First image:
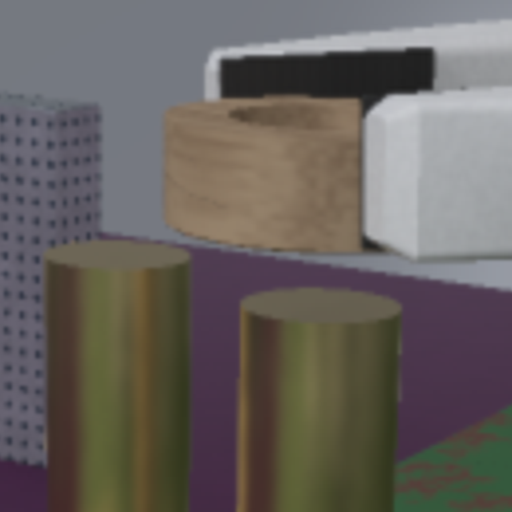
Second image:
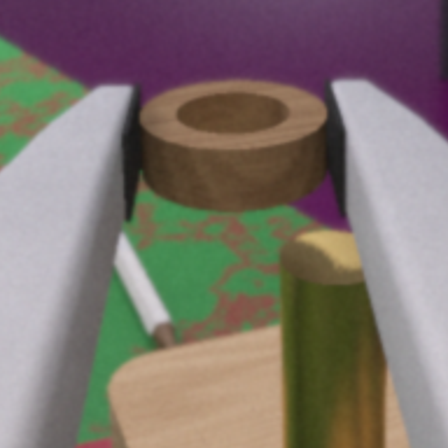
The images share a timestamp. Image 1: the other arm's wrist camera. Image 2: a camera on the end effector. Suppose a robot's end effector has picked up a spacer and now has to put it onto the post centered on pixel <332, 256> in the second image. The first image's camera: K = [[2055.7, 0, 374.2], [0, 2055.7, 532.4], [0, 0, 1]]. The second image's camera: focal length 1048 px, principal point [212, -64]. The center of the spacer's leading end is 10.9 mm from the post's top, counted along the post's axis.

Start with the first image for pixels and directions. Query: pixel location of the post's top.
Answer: [321, 305]
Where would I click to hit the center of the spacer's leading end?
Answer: [322, 224]
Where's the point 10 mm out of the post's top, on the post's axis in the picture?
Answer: [324, 204]
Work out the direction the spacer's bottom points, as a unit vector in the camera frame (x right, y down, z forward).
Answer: [-0.04, 0.95, 0.32]
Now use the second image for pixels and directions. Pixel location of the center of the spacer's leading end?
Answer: [234, 170]
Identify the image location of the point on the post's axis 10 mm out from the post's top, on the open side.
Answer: [332, 194]
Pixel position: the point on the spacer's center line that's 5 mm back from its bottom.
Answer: [233, 140]
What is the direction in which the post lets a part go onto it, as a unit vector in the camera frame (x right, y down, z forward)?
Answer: [0.03, 0.98, 0.20]
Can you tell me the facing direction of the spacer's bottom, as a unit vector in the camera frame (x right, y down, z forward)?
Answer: [0.03, 0.98, 0.20]
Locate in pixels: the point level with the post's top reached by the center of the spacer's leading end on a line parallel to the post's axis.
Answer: [236, 235]
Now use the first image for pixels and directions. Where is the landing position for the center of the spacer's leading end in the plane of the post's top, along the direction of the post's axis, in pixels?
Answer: [319, 342]
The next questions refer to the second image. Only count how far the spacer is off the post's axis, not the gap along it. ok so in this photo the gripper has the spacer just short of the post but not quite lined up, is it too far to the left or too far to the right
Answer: too far to the left
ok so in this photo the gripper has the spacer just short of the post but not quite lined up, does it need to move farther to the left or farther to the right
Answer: farther to the right
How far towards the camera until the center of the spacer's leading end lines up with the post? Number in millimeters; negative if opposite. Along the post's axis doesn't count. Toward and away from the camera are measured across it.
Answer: 6
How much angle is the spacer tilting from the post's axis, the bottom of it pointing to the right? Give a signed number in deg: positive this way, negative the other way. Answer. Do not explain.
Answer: 0
